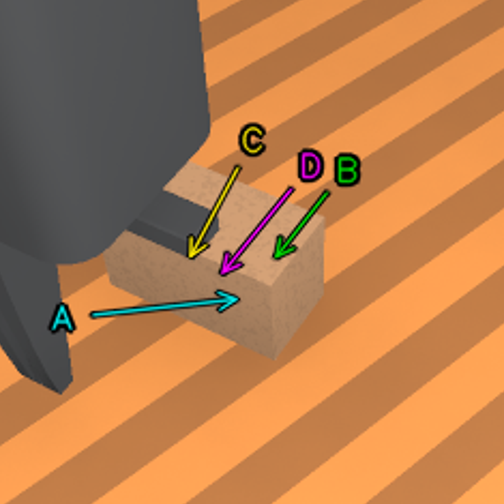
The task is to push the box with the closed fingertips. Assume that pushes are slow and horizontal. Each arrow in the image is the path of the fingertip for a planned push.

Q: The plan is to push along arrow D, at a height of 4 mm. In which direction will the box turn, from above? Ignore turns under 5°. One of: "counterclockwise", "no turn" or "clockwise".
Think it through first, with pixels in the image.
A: The push goes from (291, 189) to (223, 272).
In the image, it goes mostly down.
The center of mass is at (212, 252). Projected to the push's height, it's at (215, 280).
The push's line passes through the center of mass.
Pushing down, through the center of mass, slides it with almost no turn.
Answer: no turn
